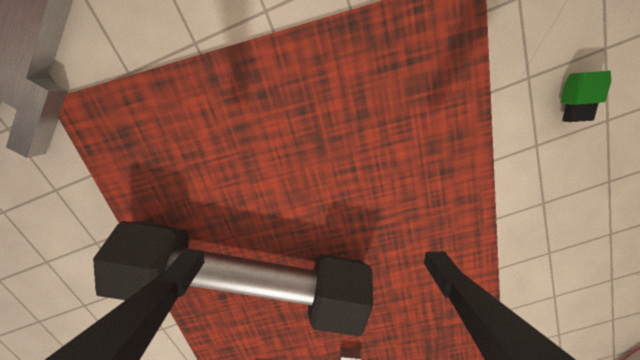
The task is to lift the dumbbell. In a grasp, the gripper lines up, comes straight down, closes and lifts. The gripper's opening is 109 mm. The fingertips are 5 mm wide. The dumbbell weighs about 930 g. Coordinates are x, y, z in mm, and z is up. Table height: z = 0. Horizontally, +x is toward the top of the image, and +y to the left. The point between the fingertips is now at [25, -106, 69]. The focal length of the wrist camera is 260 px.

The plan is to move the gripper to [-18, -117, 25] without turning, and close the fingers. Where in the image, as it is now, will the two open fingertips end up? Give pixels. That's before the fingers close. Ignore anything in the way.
[254, 270] and [407, 271]

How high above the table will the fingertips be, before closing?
25 mm

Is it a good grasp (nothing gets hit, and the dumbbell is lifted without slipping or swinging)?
No

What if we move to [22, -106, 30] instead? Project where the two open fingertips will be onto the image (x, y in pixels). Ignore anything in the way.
[230, 224] and [399, 225]

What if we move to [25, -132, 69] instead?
[255, 256] and [473, 257]

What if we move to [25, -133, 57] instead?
[262, 243] and [463, 244]
